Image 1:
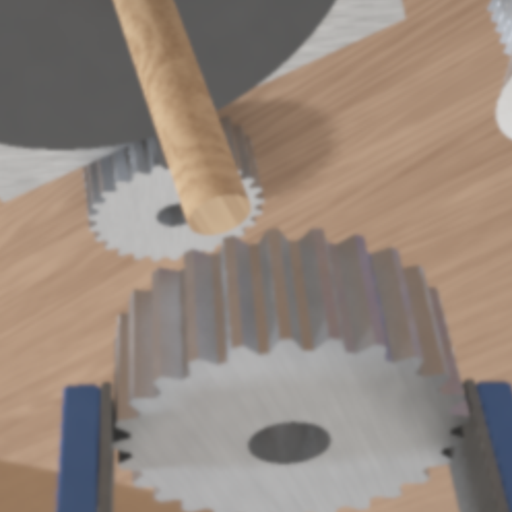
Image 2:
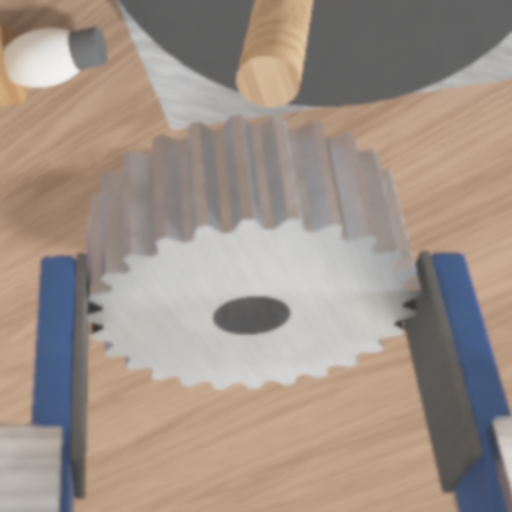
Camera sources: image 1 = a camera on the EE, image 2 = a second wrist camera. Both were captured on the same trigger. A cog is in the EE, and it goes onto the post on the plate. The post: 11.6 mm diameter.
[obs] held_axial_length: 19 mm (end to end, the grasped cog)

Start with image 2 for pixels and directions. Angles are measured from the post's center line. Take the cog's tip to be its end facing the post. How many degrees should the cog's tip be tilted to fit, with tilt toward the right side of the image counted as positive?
14°
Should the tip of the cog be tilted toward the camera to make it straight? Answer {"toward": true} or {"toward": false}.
{"toward": false}
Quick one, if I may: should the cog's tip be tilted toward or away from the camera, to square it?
Away
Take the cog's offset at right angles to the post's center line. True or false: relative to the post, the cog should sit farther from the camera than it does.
False
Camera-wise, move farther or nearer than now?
Nearer
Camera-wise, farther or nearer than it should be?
Farther
